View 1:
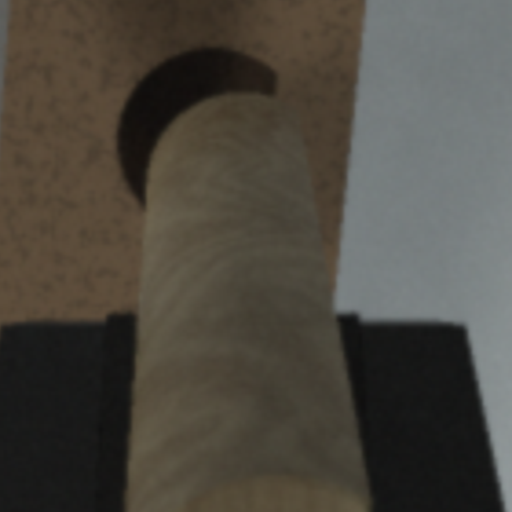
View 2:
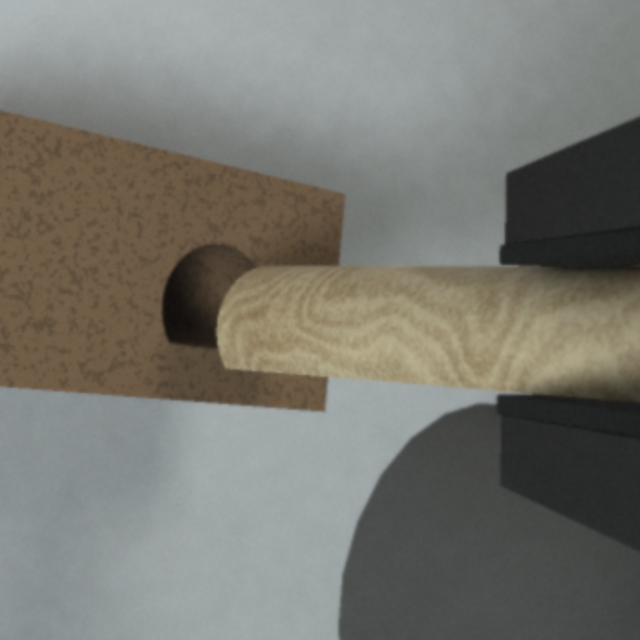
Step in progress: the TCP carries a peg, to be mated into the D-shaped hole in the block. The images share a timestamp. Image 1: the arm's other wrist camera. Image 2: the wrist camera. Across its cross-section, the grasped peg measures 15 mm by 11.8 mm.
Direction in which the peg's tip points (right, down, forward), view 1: [-0.02, -0.19, 0.98]
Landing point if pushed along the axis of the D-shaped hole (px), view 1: (241, 152)
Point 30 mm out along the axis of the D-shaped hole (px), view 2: (389, 313)
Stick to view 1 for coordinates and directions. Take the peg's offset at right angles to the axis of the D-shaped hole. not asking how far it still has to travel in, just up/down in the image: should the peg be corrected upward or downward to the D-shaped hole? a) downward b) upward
b
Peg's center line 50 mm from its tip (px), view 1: (258, 385)
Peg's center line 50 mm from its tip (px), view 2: (619, 348)
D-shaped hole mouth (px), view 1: (212, 142)
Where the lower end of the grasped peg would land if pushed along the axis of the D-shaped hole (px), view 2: (212, 328)
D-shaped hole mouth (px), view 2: (219, 309)
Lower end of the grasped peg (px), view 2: (268, 330)
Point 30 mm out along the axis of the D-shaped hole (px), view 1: (212, 243)
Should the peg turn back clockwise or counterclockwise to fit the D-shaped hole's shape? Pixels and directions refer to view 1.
clockwise
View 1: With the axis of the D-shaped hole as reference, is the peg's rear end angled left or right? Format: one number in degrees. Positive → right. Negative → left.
0
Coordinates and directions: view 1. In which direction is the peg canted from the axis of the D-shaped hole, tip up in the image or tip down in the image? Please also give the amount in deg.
Down, 1 degree
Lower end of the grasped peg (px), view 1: (242, 185)
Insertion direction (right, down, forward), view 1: [-0.01, -0.21, 0.98]
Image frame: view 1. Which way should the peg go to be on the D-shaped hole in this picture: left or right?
left
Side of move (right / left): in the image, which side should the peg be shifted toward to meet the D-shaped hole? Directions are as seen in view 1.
Left
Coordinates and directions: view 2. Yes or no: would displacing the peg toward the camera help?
No
